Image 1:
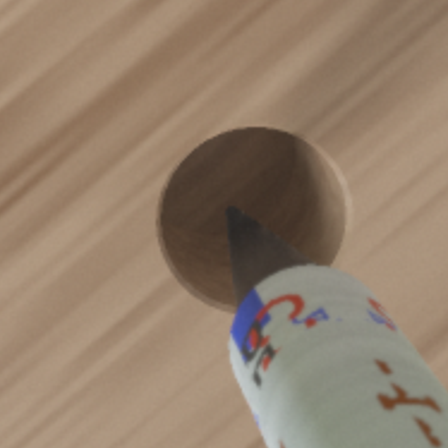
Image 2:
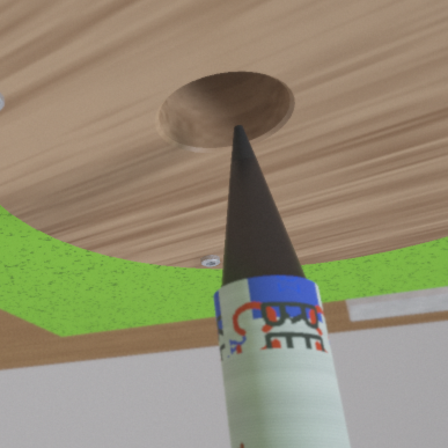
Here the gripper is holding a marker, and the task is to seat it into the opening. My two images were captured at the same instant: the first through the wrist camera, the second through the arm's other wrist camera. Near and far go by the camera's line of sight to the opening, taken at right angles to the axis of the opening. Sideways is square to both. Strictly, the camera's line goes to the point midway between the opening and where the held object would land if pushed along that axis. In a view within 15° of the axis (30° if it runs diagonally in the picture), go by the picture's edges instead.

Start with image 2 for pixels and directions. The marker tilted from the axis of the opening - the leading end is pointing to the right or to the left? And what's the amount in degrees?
0°
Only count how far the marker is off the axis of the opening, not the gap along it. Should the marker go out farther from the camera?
No
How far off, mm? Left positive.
-2 mm
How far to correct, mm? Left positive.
2 mm
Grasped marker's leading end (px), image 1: (231, 212)
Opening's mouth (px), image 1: (254, 220)
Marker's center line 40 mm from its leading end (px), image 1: (329, 376)
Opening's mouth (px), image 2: (223, 116)
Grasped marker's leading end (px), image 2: (238, 127)
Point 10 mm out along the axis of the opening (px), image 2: (229, 160)
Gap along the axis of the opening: 1 mm
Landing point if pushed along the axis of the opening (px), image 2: (237, 121)
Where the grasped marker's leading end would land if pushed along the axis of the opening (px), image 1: (229, 207)
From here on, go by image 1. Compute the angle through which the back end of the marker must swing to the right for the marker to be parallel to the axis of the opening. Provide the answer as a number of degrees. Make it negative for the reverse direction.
0
